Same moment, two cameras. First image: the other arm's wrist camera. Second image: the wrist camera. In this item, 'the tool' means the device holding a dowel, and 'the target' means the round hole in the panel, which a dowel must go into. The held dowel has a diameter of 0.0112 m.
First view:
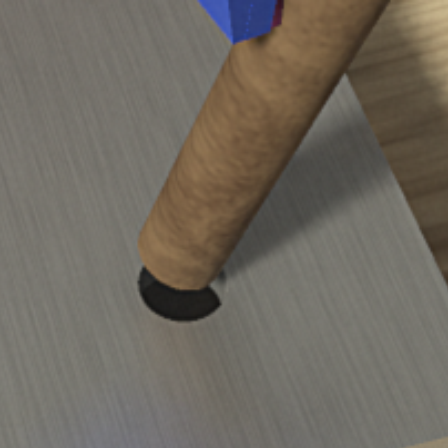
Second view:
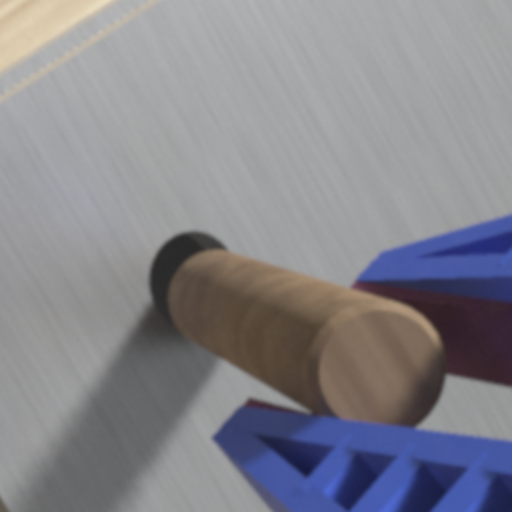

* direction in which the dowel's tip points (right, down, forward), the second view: [-0.04, -0.03, 1.00]
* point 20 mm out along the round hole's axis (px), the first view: (194, 175)
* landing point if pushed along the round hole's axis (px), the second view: (204, 297)
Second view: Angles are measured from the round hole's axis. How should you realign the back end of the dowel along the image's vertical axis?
Tilt it up
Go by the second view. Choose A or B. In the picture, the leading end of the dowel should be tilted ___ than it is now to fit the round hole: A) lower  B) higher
A
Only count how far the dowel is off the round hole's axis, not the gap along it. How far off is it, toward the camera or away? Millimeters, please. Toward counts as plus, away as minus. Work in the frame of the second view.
-1.4 mm
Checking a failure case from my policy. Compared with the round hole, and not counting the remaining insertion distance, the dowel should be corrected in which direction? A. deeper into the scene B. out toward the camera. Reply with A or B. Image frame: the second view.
B
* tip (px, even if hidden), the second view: (215, 298)
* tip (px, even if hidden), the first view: (178, 255)
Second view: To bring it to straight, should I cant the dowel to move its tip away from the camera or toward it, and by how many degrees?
Tip toward the camera, 15°
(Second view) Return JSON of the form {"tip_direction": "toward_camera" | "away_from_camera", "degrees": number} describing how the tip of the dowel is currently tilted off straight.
{"tip_direction": "away_from_camera", "degrees": 15}
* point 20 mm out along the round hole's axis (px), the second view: (283, 284)
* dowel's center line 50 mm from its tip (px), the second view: (349, 357)
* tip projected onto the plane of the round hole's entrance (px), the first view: (176, 269)
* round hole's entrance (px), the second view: (193, 280)
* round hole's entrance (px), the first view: (182, 284)
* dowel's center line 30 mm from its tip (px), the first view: (275, 82)
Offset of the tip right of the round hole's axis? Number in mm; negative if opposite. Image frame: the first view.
-0.9
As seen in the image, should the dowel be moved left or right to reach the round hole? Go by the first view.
Right
